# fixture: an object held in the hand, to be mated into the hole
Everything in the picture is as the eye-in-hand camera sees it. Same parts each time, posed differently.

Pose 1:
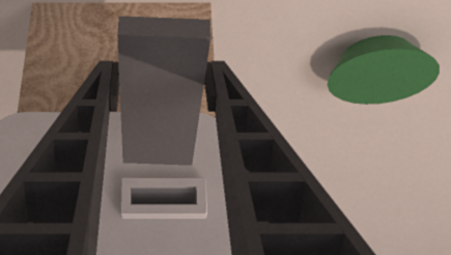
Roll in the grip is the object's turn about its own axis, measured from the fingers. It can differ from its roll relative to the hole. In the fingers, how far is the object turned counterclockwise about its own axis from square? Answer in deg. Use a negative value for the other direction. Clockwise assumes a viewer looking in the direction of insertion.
-2

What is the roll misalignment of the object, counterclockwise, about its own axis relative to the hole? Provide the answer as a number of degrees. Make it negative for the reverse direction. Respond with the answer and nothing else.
-2

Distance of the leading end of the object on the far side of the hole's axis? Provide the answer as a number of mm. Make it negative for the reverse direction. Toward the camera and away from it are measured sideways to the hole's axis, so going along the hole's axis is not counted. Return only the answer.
6.0

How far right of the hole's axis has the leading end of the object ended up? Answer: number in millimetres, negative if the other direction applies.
-2.3

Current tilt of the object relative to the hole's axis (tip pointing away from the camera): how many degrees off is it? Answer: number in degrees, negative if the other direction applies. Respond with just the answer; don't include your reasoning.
-2

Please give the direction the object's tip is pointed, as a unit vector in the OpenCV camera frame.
[-0.02, 0.61, 0.79]

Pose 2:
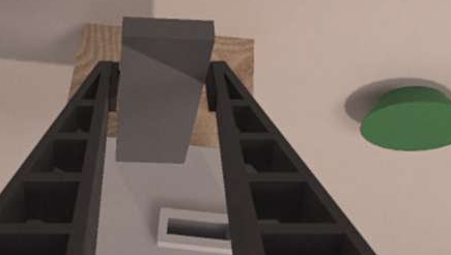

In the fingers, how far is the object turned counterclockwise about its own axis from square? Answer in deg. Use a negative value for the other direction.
0

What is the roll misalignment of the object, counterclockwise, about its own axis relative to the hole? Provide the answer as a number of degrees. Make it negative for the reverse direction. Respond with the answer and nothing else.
6

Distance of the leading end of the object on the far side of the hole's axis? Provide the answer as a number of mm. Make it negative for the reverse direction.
9.4

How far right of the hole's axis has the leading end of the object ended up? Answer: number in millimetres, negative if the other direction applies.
-20.7

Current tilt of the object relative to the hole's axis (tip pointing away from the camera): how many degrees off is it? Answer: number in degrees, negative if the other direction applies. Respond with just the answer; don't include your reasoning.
-2

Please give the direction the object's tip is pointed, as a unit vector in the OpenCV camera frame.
[-0.07, 0.61, 0.79]

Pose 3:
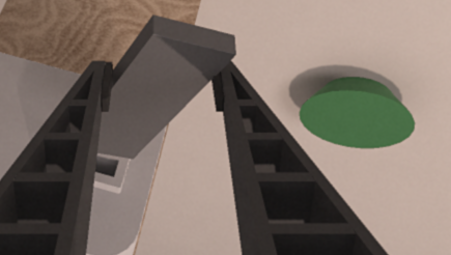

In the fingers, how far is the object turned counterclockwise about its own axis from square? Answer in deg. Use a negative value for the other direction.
0

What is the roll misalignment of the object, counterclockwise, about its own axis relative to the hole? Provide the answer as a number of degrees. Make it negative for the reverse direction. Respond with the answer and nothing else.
14

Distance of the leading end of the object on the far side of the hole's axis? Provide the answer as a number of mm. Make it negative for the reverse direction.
-1.4

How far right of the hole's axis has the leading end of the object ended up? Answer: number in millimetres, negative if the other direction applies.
5.3

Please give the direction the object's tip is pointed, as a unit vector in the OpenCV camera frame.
[-0.39, 0.53, 0.75]

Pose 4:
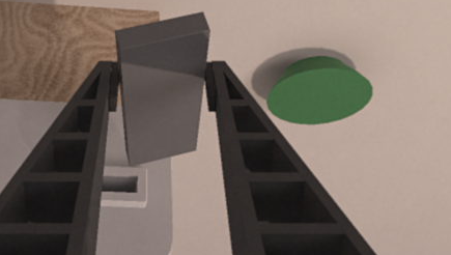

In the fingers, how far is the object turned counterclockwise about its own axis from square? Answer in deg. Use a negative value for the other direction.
15

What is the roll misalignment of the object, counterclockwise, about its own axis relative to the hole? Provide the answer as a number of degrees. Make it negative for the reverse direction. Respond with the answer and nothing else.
15

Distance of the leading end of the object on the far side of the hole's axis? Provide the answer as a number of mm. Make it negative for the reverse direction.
4.8

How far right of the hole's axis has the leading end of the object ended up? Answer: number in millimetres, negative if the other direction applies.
17.8

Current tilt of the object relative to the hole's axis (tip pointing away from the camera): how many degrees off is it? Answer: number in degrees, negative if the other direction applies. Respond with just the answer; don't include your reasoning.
4

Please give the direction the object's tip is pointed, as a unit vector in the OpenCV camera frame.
[0.00, 0.58, 0.81]

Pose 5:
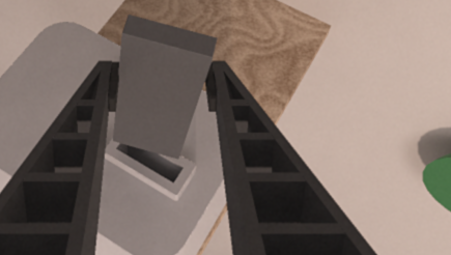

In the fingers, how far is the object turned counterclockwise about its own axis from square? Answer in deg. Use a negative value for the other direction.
-14

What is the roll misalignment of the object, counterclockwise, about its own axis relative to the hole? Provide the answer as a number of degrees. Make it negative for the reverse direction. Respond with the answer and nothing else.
18

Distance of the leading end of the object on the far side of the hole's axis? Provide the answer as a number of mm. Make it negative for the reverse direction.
2.9

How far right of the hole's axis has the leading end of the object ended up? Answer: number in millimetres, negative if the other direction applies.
-0.5

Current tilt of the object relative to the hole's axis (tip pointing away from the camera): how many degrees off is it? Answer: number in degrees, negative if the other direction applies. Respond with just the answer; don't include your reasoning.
4

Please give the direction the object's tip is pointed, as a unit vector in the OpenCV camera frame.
[-0.09, 0.53, 0.85]
